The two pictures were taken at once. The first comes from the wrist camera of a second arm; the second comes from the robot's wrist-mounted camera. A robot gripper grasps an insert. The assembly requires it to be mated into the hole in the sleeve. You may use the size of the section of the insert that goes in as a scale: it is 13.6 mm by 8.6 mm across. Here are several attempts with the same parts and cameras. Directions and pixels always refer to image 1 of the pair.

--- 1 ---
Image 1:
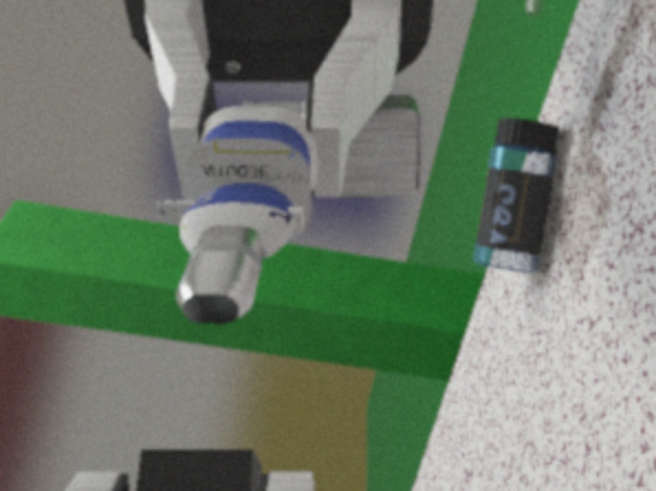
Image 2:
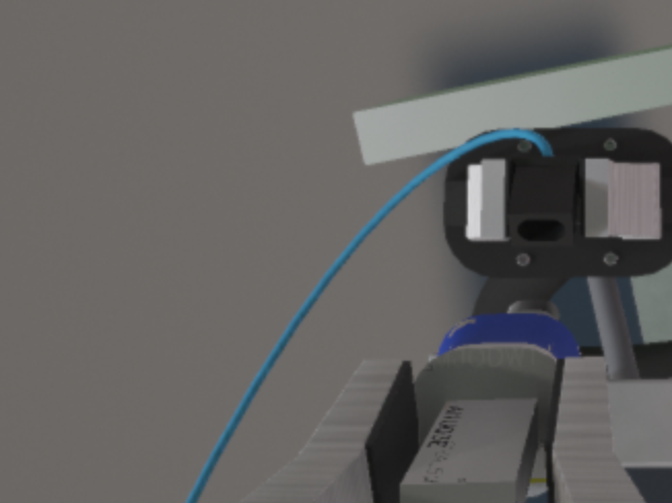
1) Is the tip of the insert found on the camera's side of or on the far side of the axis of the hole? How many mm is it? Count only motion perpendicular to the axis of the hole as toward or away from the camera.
5.8 mm to the camera's side

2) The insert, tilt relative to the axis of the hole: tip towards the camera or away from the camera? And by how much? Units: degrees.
34° towards
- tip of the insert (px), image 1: [211, 309]
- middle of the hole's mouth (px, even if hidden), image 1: [203, 457]
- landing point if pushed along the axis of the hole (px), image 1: [198, 450]
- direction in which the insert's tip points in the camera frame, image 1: [-0.02, 0.46, -0.89]
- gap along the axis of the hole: 24.1 mm

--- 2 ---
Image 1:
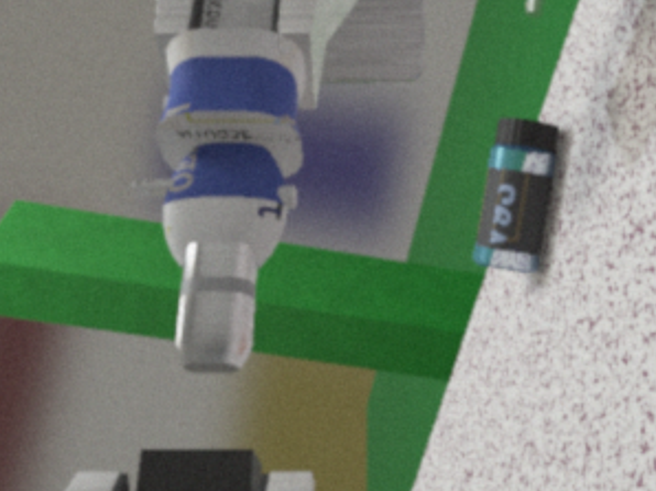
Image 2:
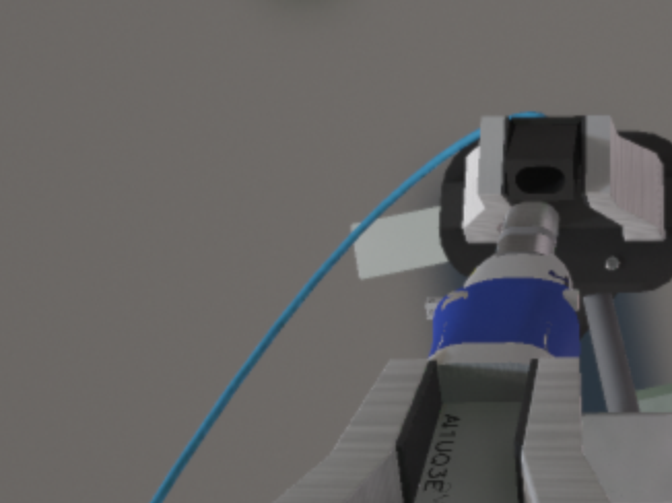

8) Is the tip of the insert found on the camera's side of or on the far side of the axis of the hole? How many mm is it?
0.0 mm

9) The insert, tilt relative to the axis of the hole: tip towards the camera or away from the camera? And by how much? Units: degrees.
0°
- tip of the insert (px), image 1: [211, 368]
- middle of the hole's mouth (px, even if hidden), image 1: [203, 457]
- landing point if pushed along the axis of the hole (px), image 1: [203, 457]
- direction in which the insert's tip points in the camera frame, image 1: [0.00, 0.88, -0.47]
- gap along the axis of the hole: 15.3 mm

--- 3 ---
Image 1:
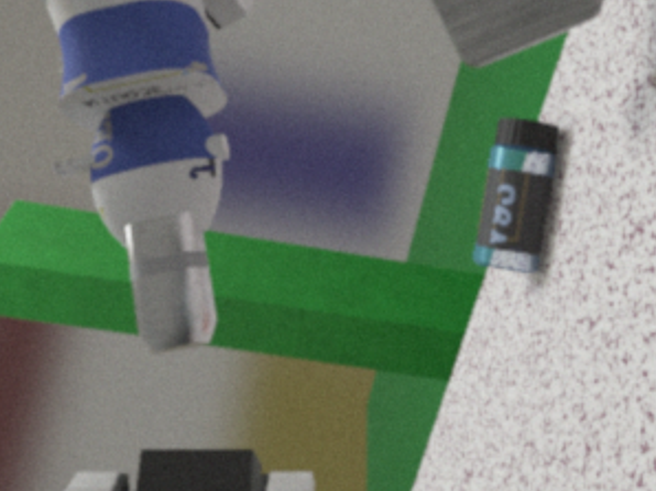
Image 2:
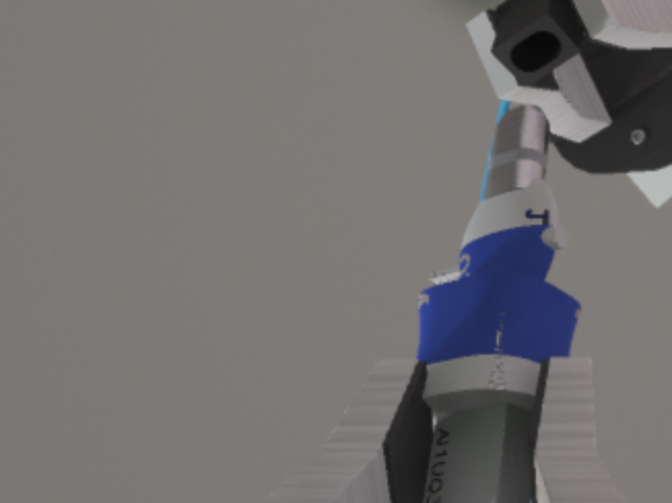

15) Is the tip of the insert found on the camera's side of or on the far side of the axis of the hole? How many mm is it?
3.3 mm to the camera's side

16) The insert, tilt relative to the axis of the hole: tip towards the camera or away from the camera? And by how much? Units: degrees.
12° away
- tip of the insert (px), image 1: [180, 347]
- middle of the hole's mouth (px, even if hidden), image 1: [203, 457]
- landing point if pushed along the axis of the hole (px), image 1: [169, 452]
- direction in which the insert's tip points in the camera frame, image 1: [0.19, 0.96, -0.23]
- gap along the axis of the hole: 17.6 mm

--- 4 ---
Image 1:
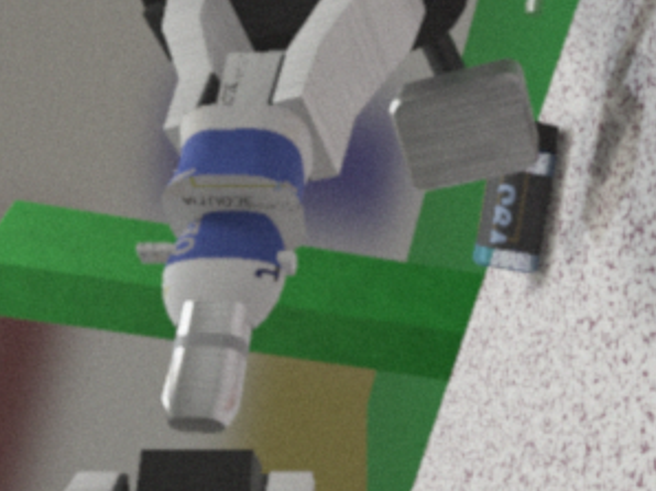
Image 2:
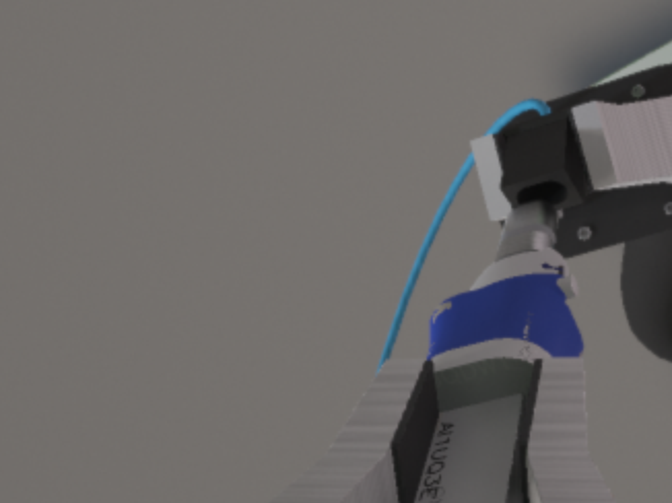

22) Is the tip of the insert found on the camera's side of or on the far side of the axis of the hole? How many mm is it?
0.7 mm to the far side

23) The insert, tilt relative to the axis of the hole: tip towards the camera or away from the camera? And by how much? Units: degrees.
11° towards
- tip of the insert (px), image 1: [196, 425]
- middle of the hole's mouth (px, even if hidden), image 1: [203, 457]
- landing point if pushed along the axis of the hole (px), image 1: [193, 457]
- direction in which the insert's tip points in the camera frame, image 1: [-0.05, 0.77, -0.64]
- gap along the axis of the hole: 5.4 mm

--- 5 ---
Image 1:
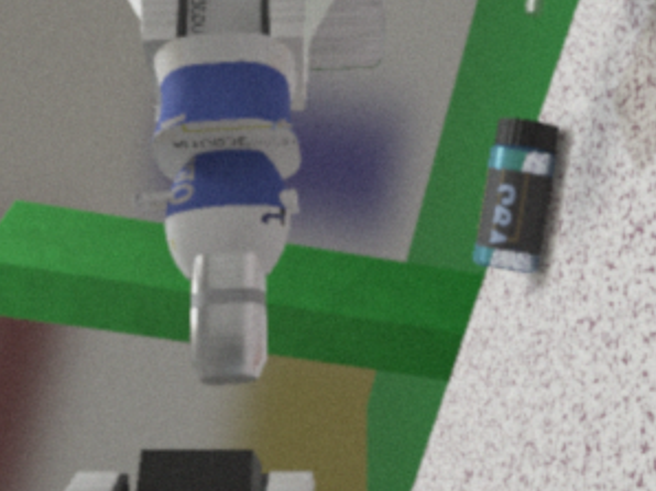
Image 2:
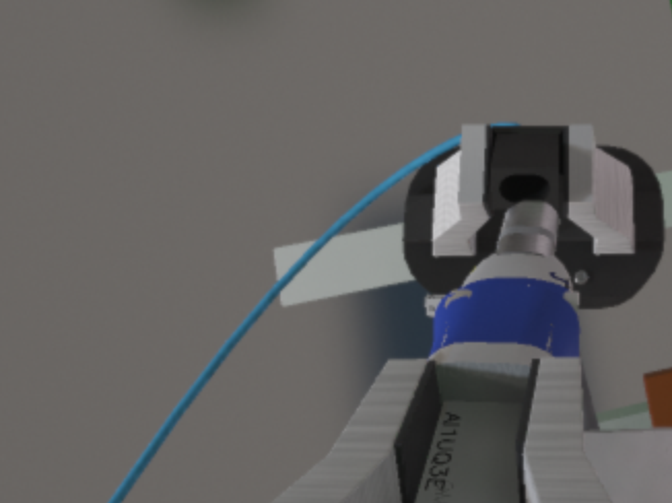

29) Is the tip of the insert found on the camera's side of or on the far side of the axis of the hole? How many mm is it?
0.5 mm to the far side

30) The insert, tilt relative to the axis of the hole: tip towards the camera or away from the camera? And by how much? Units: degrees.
1° away
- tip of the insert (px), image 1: [229, 380]
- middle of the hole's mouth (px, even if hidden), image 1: [203, 457]
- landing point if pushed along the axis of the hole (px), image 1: [222, 458]
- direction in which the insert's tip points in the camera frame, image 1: [0.08, 0.90, -0.43]
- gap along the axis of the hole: 13.5 mm
